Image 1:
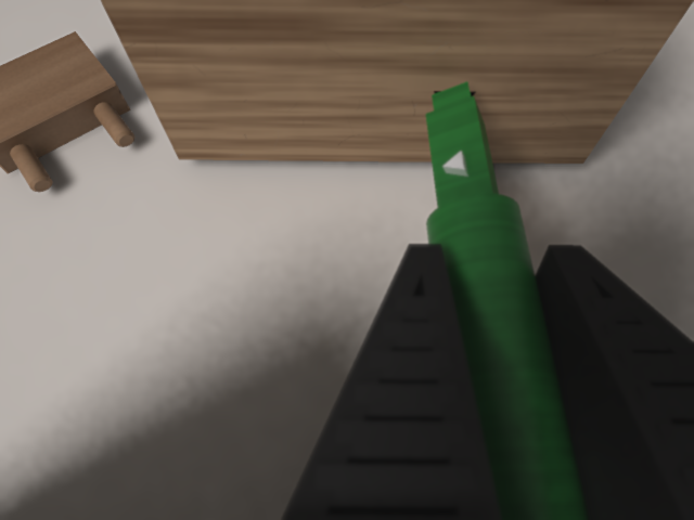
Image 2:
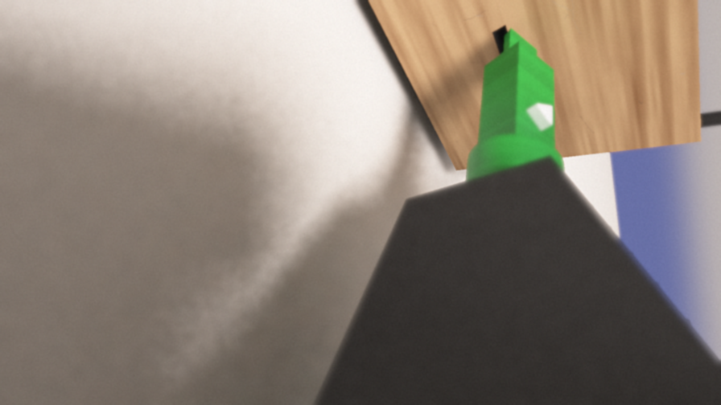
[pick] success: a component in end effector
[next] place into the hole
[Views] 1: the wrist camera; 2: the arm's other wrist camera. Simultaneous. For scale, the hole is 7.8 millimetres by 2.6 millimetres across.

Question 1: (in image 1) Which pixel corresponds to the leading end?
[450, 91]
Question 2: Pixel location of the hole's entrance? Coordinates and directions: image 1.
[453, 96]
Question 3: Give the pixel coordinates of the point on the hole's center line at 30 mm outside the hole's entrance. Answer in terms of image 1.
[468, 239]
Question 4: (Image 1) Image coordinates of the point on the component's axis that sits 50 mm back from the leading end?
[497, 367]
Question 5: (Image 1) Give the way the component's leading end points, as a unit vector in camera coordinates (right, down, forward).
[-0.03, -0.88, 0.47]
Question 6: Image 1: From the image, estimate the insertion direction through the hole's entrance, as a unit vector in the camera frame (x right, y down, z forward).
[0.01, -0.90, 0.44]
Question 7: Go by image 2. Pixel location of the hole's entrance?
[503, 44]
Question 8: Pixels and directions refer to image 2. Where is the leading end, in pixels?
[519, 41]
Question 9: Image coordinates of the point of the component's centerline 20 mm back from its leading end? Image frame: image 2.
[516, 129]
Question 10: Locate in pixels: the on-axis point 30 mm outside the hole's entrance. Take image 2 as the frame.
[486, 176]
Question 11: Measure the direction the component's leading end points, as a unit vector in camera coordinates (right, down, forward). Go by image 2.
[0.18, -0.82, 0.54]
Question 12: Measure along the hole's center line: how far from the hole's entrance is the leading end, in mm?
2 mm
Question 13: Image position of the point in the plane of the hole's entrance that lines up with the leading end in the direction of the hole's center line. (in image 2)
[520, 34]
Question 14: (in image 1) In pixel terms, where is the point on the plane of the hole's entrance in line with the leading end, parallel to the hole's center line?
[450, 83]
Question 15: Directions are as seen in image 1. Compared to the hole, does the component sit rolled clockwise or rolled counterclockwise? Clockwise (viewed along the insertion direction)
counterclockwise
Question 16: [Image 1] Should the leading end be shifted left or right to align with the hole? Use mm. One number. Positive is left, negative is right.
0
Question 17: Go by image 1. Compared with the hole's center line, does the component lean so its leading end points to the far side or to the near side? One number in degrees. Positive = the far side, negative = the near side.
1
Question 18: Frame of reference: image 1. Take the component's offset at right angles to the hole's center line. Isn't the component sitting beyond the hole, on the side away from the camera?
No
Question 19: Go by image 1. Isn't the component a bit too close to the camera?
Yes
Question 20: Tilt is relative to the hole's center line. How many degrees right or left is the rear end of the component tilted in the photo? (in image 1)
3° right.
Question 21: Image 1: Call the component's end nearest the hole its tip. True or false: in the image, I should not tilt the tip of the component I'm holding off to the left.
True
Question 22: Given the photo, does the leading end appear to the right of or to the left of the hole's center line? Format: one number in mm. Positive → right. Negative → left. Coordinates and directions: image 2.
3
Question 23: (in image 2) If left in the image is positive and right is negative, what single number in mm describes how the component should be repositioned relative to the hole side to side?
+3 mm
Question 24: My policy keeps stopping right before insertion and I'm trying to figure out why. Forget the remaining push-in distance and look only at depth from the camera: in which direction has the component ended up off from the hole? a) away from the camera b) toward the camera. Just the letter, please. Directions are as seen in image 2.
b
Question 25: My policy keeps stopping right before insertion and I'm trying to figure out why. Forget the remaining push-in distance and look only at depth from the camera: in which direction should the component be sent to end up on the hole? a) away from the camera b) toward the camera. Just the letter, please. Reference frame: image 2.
a
